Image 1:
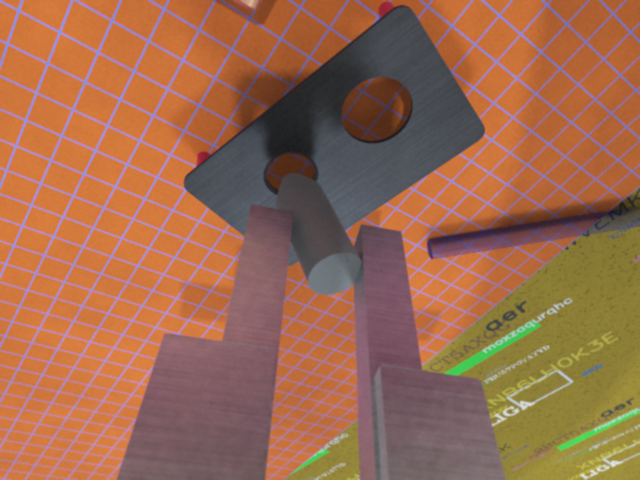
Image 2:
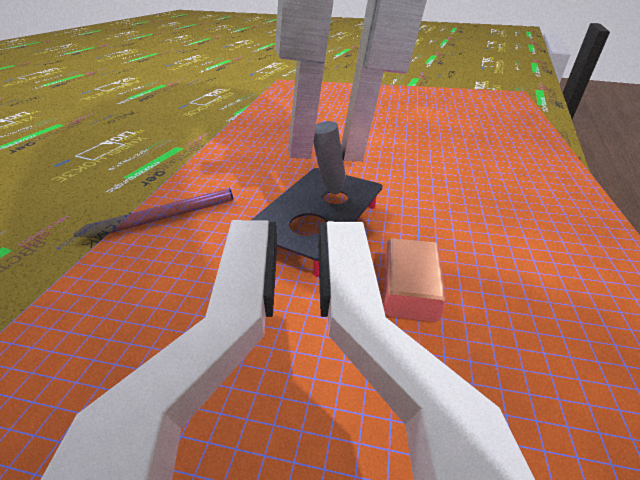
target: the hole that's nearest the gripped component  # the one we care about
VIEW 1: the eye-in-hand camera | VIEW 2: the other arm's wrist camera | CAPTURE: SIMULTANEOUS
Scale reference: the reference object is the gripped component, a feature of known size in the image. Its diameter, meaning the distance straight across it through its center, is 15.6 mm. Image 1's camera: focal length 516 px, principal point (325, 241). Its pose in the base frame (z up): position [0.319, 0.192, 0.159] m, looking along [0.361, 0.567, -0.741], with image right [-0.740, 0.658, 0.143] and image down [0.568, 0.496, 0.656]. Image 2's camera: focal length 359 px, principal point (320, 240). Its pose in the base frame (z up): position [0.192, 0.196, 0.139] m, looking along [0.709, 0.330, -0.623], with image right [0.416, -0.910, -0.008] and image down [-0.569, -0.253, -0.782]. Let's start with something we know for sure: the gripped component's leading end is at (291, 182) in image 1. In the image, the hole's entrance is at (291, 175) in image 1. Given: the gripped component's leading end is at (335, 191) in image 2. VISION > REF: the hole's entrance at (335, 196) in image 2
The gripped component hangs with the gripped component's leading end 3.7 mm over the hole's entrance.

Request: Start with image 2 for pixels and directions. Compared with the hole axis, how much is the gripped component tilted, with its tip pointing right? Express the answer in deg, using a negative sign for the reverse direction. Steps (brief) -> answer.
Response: Tip at (335, 191)
30 mm back along its center line: (328, 148)
If it were straight, that would be at (336, 147)
The difference has a component of 8.7 px left
At about 1.7 px/mm, that's 8.7 / 1.7 = 5.1 mm
Its rear end leans asin(5.1 / 30) = 10° that way, so its tip points right
So: 10
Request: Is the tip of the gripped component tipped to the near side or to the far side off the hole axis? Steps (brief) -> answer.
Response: Tip at (335, 191)
30 mm back along its center line: (328, 148)
If it were straight, that would be at (336, 147)
The difference has a component of 1.2 px to the near side
At about 0.72 px/mm, that's 1.2 / 0.72 = 1.7 mm
Its rear end leans asin(1.7 / 30) = 3° that way, so its tip points to the far side
So: far side
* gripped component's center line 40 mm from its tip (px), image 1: (331, 265)
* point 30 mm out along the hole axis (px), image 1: (300, 234)
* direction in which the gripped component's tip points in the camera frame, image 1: [-0.32, -0.65, 0.69]
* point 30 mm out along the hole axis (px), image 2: (336, 152)
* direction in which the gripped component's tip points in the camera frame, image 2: [0.18, 0.74, 0.65]
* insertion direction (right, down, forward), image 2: [0.01, 0.78, 0.62]
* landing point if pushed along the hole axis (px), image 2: (335, 196)
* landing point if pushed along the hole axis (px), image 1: (290, 175)
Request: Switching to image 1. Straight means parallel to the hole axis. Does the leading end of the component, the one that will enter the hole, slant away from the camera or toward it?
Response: toward
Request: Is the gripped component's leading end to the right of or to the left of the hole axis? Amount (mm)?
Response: left, 0.1 mm
